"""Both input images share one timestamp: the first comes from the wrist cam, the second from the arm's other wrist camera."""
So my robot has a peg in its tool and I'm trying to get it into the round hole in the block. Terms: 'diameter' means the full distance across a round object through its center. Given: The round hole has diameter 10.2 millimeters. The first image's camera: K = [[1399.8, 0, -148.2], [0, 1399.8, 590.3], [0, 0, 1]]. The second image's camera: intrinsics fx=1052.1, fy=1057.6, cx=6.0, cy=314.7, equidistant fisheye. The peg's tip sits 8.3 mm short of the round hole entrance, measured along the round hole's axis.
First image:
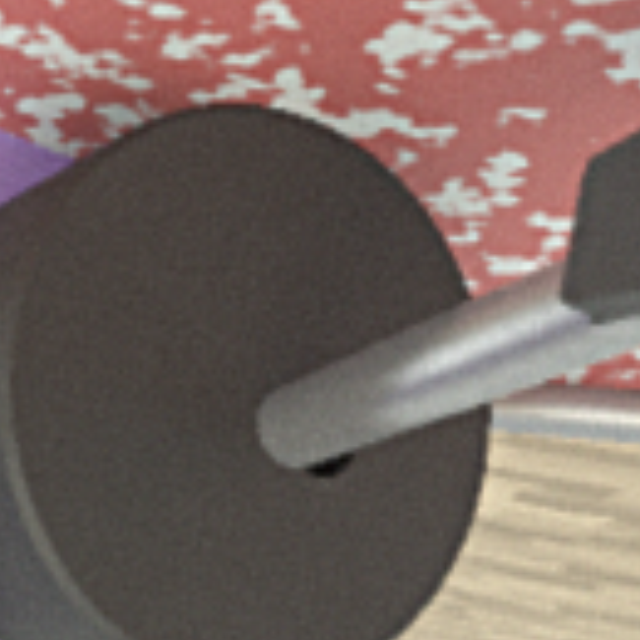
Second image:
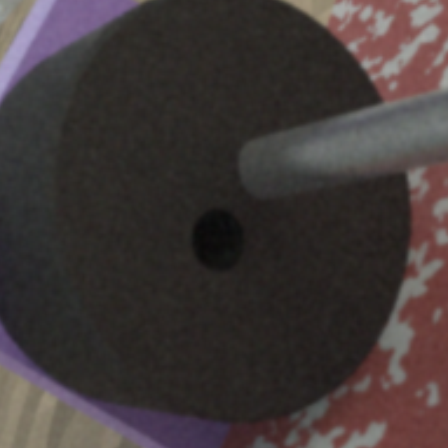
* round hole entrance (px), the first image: (324, 437)
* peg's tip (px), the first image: (293, 426)
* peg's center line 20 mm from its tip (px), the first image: (401, 382)
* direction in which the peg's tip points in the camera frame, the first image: [-0.26, 0.12, 0.96]
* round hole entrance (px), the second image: (218, 240)
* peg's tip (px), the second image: (261, 169)
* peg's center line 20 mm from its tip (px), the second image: (354, 147)
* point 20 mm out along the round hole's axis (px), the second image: (290, 231)
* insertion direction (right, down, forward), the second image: [-0.35, 0.00, 0.94]
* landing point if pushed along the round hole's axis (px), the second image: (233, 175)
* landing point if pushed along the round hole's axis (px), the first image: (250, 434)
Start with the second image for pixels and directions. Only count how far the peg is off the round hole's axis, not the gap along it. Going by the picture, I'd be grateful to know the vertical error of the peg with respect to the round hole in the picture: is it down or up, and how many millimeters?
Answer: Up, 10.0 mm
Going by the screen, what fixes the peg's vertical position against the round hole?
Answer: Bring it lower
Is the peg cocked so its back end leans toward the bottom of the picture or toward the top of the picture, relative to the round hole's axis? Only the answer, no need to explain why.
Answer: up
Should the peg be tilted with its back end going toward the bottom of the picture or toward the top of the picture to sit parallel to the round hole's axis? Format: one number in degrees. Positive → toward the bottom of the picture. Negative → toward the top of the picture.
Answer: 2
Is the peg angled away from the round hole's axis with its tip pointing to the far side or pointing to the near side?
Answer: near side
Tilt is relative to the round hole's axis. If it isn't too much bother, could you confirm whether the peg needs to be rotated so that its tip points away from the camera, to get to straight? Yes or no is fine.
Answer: Yes
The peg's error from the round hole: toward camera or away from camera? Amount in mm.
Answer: Away from camera, 5.0 mm.
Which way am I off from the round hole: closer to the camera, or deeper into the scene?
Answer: Deeper into the scene.
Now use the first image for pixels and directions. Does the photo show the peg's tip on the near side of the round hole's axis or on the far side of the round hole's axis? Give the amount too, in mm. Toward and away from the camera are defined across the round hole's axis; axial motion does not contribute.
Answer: 11.0 mm to the near side
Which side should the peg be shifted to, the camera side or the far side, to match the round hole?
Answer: The far side, 11.0 mm.
